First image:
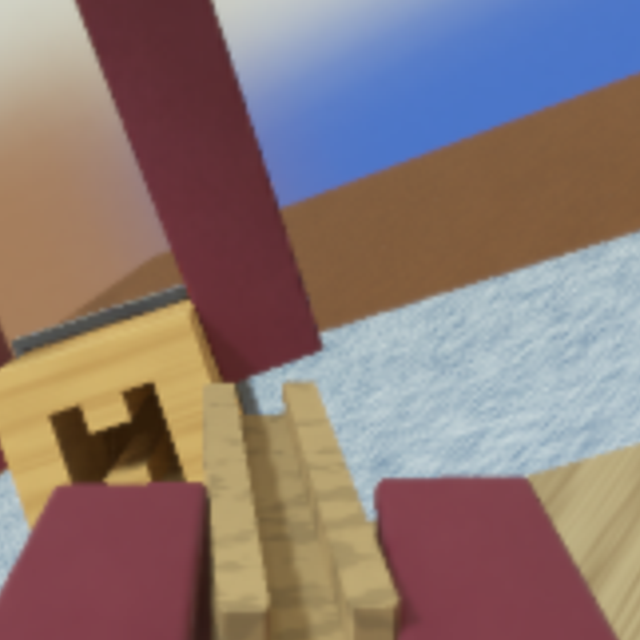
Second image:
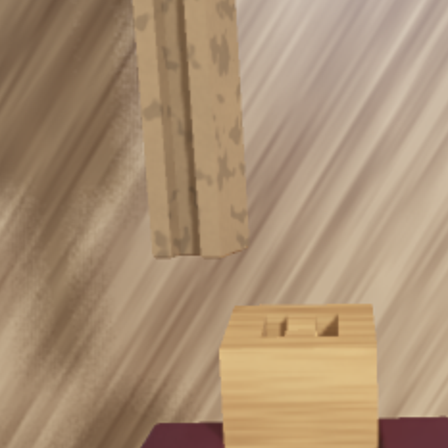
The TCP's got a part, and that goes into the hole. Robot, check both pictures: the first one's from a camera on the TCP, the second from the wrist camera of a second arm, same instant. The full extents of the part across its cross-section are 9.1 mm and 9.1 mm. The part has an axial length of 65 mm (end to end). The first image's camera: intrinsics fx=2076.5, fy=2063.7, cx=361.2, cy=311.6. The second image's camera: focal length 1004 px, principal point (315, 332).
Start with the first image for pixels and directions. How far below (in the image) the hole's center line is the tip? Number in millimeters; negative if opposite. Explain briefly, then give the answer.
Tip at (259, 437), hole at (118, 449)
Gap along the axis ≈ 9.1 mm
Pushed straight in, it lands at (260, 425)
Its miss has a component of 24.2 px toward the top of the picture
Scale that way ≈ 11.55 px/mm
Offset = 24.2 / 11.55 = 2.1 mm
=> -2.1
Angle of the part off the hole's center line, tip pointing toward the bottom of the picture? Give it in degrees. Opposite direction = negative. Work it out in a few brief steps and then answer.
Tip at (259, 437)
50 mm back along its center line: (293, 609)
If it were straight, that would be at (247, 537)
The difference has a component of 72.4 px toward the bottom of the picture
At about 17.16 px/mm, that's 72.4 / 17.16 = 4.2 mm
Its back end leans asin(4.2 / 50) = 5° that way, so its tip points toward the top of the picture
=> -5
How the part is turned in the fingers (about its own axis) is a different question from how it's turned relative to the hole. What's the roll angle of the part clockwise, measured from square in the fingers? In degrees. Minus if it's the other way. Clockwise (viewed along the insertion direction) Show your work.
Across its tip, its midline runs from (203, 438) to (315, 435)
Square in the fingers, that would run from (203, 439) to (315, 435)
So it's rolled about 0°
=> 0
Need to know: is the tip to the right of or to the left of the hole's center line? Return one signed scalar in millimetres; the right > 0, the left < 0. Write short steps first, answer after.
Tip at (259, 437), hole at (118, 449)
Gap along the axis ≈ 9.1 mm
Pushed straight in, it lands at (260, 425)
Its miss has a component of 142.9 px to the right
Scale that way ≈ 11.71 px/mm
Offset = 142.9 / 11.71 = 12.2 mm
=> +12.2
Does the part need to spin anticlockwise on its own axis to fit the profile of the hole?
yes
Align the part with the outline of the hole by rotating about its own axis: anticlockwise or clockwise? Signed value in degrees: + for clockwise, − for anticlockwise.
-17
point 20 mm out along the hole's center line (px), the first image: (96, 481)
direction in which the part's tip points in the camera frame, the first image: [-0.09, -0.14, 0.99]
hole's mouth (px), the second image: (300, 325)
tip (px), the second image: (202, 253)
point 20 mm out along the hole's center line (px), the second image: (296, 166)
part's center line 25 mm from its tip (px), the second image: (188, 47)
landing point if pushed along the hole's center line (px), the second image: (206, 322)
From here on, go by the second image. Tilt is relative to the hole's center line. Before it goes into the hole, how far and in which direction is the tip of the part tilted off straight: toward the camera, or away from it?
6° toward the camera
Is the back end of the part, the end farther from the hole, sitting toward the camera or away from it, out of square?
Away from it
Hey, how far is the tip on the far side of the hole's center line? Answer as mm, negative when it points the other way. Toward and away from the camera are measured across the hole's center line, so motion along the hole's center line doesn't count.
+2.9
